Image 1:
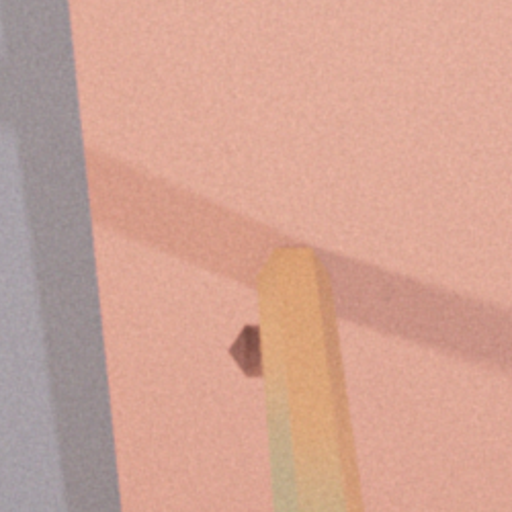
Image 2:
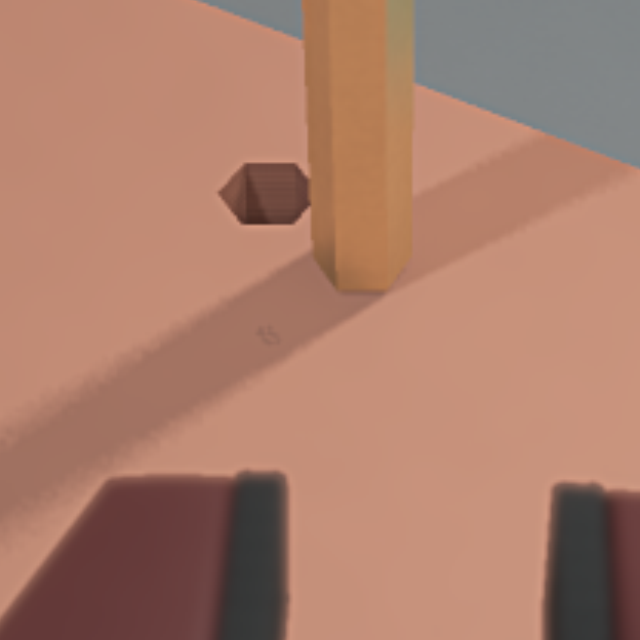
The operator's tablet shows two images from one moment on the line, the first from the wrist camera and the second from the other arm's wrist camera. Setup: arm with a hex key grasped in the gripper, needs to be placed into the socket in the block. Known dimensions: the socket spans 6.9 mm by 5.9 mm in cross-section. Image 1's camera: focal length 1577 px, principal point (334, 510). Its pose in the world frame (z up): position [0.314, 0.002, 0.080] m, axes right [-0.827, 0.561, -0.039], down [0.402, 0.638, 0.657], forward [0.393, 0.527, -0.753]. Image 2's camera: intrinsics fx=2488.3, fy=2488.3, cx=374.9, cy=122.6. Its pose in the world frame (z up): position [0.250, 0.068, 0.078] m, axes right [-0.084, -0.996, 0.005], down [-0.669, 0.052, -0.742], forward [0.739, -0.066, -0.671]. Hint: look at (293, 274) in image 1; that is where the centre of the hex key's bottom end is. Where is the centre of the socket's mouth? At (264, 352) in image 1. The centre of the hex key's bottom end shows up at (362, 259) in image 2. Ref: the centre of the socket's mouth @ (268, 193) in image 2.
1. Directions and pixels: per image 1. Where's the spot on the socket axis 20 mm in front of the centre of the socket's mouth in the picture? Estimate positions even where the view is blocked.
(247, 494)

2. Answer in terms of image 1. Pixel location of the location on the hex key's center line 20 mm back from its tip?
(307, 403)

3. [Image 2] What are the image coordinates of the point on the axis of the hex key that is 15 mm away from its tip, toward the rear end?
(359, 106)

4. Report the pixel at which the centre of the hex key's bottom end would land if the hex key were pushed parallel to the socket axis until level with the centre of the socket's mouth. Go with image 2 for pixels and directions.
(362, 264)

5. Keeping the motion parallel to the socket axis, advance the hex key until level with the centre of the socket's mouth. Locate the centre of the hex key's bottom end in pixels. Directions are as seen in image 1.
(293, 271)

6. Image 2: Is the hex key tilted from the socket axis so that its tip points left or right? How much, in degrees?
1 degree right

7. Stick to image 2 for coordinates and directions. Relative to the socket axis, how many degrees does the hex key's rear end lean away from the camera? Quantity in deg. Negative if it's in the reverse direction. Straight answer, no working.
-7

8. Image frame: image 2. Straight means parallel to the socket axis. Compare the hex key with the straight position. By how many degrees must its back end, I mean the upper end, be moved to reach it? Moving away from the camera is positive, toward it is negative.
+7°

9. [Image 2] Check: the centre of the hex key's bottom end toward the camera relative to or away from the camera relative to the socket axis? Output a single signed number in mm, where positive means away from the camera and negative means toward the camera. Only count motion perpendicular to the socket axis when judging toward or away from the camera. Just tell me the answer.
-6.8

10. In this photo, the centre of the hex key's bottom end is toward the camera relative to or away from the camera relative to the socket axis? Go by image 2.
toward

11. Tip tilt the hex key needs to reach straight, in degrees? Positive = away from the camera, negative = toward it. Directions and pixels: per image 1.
-4°

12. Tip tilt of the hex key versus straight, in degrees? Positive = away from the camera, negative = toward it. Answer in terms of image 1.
+4°
